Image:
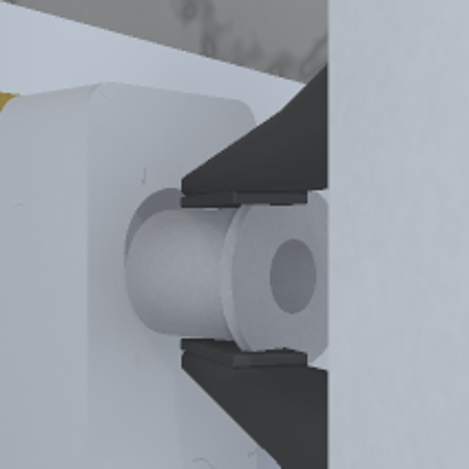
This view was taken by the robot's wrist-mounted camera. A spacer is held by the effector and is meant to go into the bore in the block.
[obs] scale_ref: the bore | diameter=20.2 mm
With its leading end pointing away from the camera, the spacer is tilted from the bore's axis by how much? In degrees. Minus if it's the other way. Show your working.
If it were straight, the spacer would be seen about 45° from end-on
It's seen about 45° from end-on
Its back end leans 45 - 45 = 0°
Answer: 0

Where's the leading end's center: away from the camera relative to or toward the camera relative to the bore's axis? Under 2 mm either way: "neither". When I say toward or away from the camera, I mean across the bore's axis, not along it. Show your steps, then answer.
Leading end at (171, 272), bore at (172, 253)
Gap along the axis ≈ 1.3 mm
Pushed straight in, it lands at (165, 271)
Its miss has a component of 6.7 px toward the camera
Scale that way ≈ 4.61 px/mm
Offset = 6.7 / 4.61 = 1.5 mm
Answer: neither

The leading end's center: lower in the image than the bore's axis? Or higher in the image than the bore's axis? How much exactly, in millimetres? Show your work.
Leading end at (171, 272), bore at (172, 253)
Gap along the axis ≈ 1.3 mm
Pushed straight in, it lands at (165, 271)
Its miss has a component of 18.9 px down in the image
Scale that way ≈ 6.5 px/mm
Offset = 18.9 / 6.5 = 2.9 mm
Answer: Lower, 2.9 mm

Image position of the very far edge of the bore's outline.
(216, 254)

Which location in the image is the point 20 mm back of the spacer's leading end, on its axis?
(273, 275)

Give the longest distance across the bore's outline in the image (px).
130 px

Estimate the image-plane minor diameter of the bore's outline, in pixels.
92 px

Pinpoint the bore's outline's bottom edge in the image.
(171, 318)

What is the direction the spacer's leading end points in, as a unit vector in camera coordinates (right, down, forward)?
[-0.72, 0.00, 0.69]

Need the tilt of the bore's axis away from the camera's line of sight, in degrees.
45 degrees

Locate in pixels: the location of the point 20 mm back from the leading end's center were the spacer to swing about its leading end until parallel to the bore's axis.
(273, 275)
